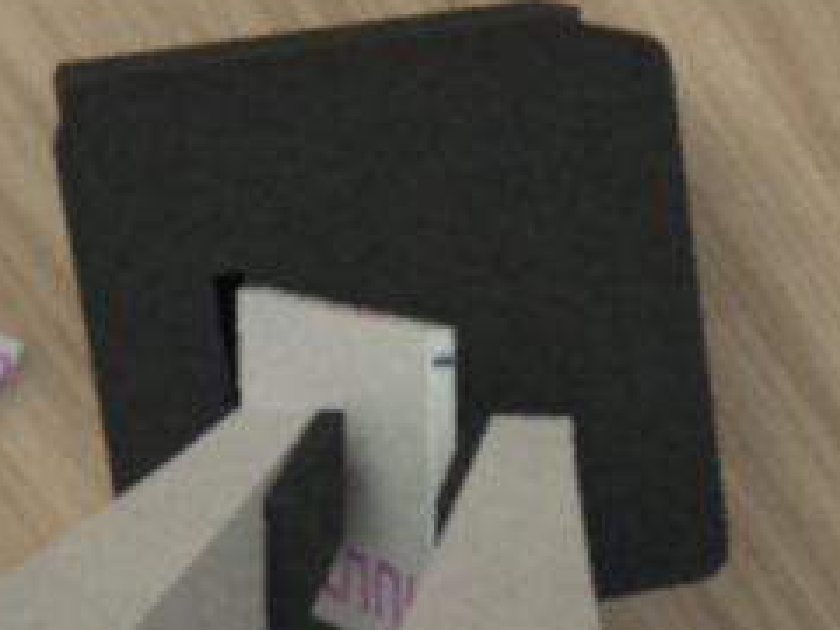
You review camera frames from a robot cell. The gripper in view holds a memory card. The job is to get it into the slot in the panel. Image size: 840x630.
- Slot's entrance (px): (250, 410)
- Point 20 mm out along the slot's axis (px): (265, 465)
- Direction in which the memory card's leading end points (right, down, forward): [-0.57, -0.09, 0.82]
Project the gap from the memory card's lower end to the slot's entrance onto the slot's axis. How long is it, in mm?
Can't tell exactly from nearly end-on: about 0 to 19 mm. A look from the side would help.
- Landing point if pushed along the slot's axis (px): (244, 402)
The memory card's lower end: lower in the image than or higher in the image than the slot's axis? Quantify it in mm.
Higher, 0.8 mm
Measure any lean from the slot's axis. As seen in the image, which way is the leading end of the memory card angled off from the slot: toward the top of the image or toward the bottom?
bottom
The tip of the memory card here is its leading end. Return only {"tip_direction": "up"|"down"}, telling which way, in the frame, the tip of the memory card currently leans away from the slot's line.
{"tip_direction": "down"}
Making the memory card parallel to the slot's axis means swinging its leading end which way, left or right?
Right
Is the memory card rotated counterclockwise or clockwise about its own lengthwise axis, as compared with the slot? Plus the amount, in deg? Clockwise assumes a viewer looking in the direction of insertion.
Clockwise, 8°
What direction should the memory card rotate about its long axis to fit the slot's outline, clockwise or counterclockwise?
Counterclockwise
